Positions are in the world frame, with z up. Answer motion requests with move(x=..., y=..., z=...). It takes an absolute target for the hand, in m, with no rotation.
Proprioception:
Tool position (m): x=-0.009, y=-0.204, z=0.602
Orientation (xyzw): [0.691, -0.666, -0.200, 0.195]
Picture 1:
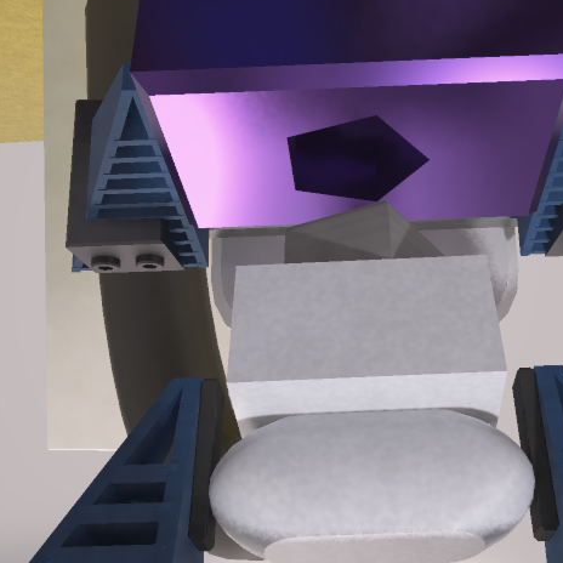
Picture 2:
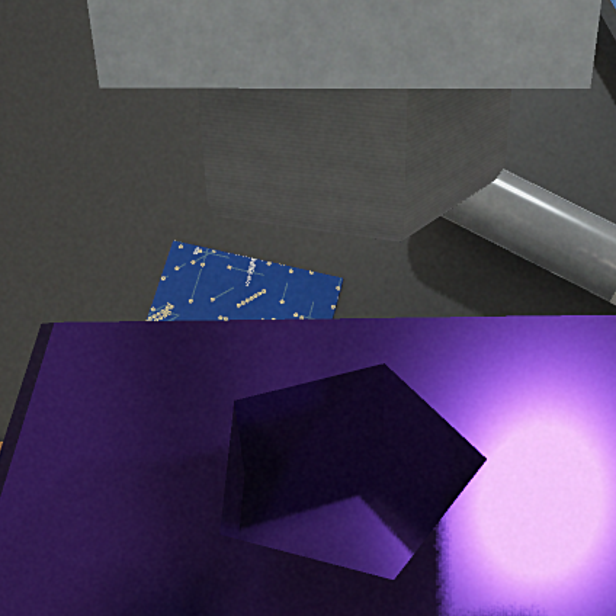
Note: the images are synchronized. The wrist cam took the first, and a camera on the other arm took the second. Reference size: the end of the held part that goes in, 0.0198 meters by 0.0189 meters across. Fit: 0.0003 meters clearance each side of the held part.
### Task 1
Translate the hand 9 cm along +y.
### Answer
move(x=-0.009, y=-0.114, z=0.602)
